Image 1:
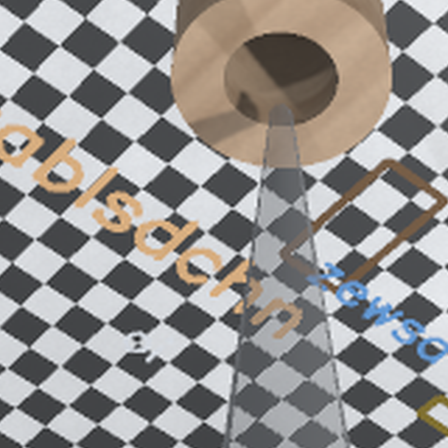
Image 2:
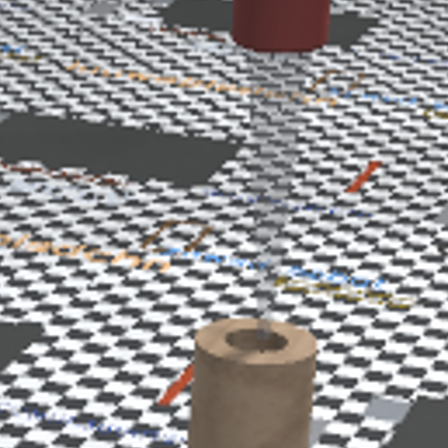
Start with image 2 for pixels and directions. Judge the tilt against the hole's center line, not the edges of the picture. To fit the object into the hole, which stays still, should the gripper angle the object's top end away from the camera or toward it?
Angle the top end 3 degrees toward the camera.

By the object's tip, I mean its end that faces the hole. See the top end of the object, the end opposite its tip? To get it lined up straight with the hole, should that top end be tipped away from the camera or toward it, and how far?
Toward the camera, 3 degrees.

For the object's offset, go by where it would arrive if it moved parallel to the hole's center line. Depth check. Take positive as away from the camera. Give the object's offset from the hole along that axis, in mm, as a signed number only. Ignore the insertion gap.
-2.6

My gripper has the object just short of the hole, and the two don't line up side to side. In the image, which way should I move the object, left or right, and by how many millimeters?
Left, 1.2 mm

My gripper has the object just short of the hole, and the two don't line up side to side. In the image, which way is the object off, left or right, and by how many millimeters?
Right, 1.2 mm
